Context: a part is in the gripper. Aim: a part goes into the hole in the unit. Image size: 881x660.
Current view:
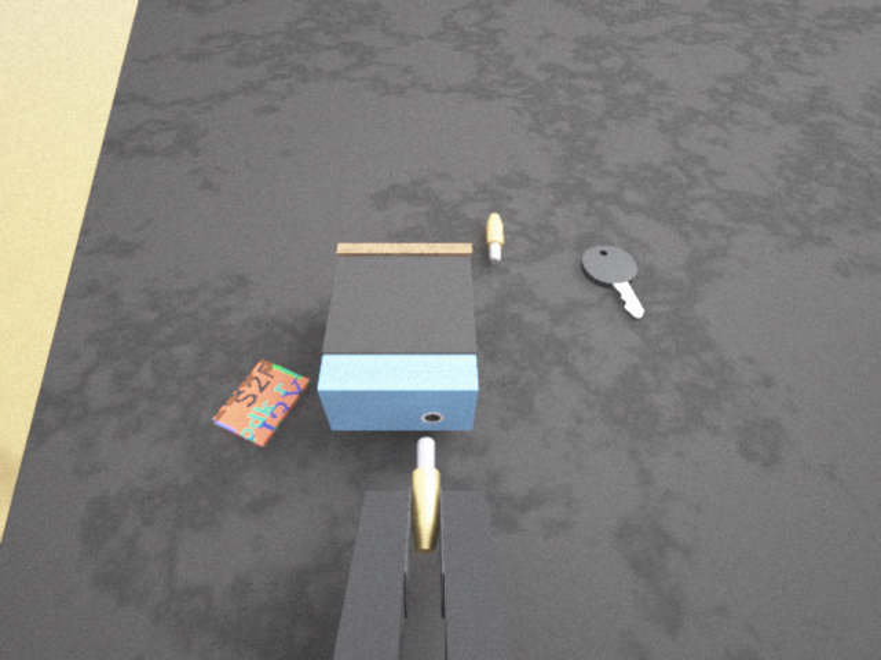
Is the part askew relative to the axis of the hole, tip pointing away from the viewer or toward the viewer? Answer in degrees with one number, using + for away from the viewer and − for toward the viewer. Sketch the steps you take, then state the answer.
Tip at [426, 440]
30 mm back along its center line: [425, 538]
If it were straight, that would be at [425, 538]
The difference has a component of 0.0 px toward the viewer
At about 0.95 px/mm, that's 0.0 / 0.95 = 0.0 mm
Its back end leans asin(0.0 / 30) = 0° that way
Final answer: 0

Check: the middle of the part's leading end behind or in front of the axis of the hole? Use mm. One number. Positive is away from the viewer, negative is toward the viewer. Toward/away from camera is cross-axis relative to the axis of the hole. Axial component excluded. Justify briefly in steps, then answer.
Tip at [426, 440], hole at [432, 417]
Gap along the axis ≈ 11.2 mm
Pushed straight in, it lands at [426, 409]
Its miss has a component of 8.7 px toward the viewer
Scale that way ≈ 1.38 px/mm
Offset = 8.7 / 1.38 = 6.3 mm
Final answer: -6.3

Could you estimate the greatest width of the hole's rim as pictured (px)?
16 px

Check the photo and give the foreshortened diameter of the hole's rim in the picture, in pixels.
8 px

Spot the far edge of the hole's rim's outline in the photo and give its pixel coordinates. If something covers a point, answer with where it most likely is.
[432, 421]

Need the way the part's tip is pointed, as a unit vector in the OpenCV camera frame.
[0.00, -0.78, 0.63]
